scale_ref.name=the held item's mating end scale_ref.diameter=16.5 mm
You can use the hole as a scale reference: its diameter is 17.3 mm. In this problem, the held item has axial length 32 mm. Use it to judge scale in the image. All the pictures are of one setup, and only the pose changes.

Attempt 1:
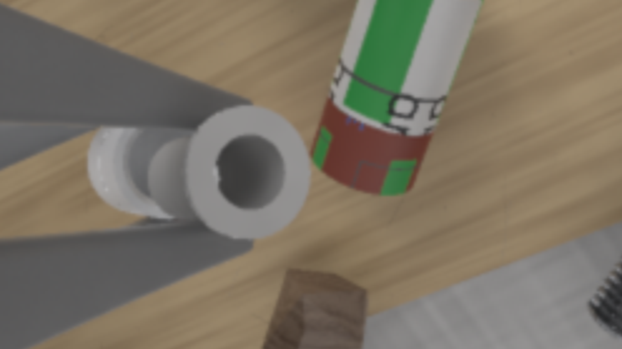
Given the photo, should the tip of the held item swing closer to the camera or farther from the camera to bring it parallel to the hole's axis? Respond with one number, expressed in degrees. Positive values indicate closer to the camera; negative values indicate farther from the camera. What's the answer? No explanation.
0
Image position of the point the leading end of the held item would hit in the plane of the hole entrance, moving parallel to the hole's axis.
[170, 177]

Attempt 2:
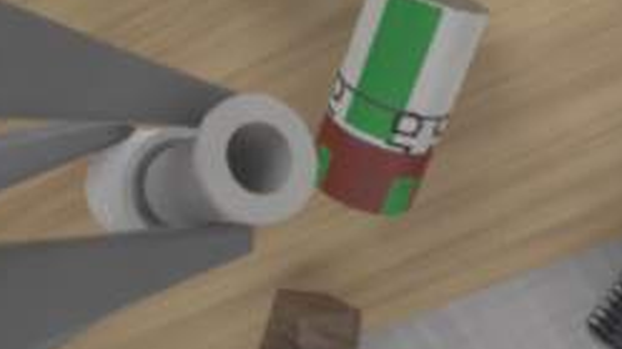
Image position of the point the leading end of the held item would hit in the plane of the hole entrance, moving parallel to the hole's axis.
[181, 187]

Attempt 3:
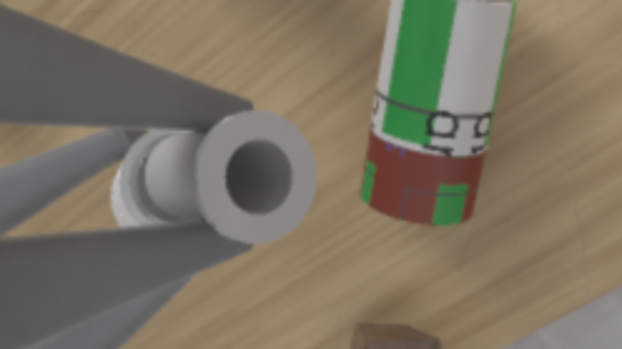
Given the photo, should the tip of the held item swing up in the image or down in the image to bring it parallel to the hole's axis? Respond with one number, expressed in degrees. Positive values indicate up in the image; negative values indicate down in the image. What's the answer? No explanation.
-9
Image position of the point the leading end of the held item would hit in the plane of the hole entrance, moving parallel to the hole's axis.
[180, 180]

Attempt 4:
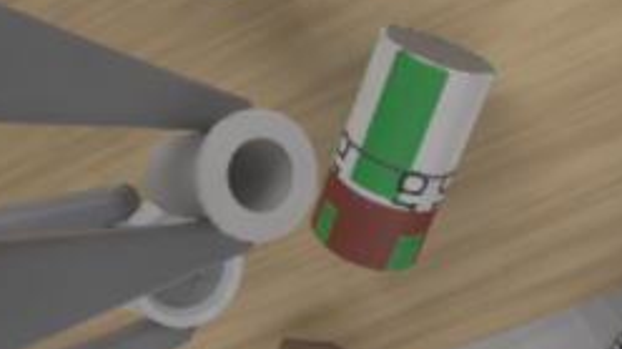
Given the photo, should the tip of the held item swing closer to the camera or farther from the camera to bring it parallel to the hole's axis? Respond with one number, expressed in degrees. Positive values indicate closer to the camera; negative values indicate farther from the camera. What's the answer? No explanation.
-1
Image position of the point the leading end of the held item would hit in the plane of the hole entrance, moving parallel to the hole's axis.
[182, 176]

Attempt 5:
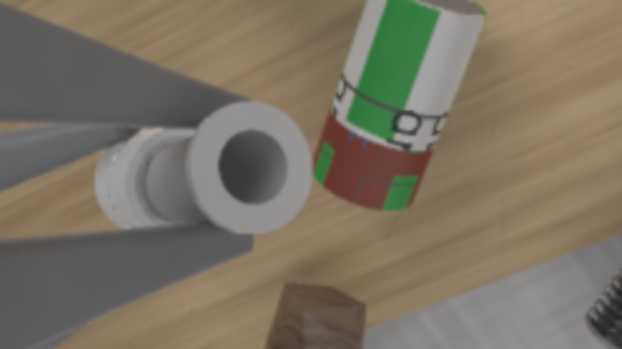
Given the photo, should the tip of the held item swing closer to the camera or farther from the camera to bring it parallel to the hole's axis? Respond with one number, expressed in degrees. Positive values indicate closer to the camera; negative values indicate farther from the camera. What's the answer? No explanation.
1
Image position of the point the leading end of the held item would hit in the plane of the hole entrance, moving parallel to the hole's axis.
[171, 181]

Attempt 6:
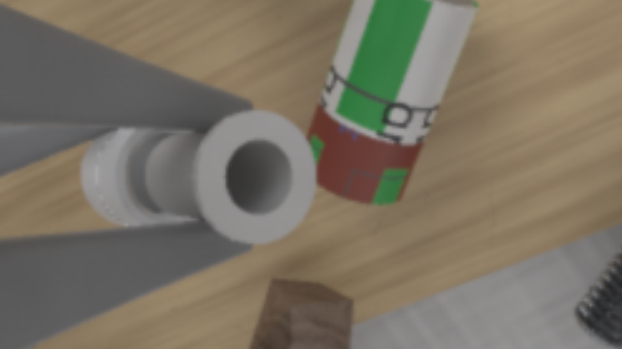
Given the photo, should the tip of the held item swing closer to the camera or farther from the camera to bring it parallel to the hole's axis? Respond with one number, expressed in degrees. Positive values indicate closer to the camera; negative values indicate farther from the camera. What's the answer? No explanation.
0
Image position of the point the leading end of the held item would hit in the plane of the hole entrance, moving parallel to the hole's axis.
[173, 174]

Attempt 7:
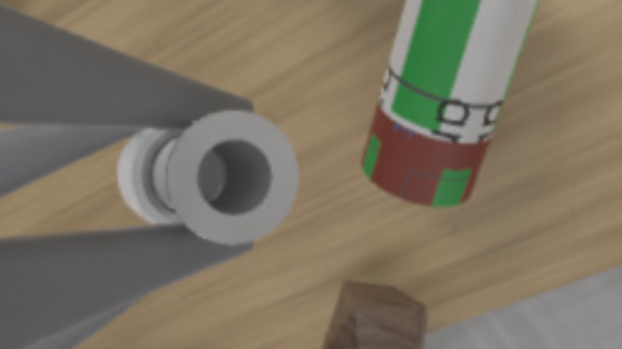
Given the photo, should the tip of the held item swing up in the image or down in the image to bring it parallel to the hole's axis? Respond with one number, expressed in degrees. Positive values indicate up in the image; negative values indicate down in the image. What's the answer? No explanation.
0
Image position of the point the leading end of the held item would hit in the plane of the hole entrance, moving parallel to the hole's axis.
[193, 174]

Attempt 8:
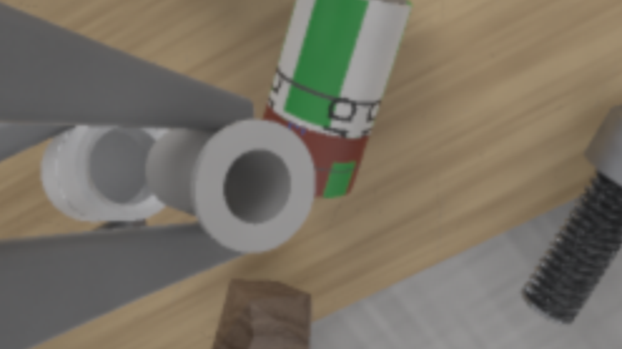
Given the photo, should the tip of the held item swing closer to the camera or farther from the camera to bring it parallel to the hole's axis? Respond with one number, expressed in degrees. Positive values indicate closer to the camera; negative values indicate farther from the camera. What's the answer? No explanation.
5
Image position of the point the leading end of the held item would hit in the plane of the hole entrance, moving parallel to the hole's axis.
[143, 173]
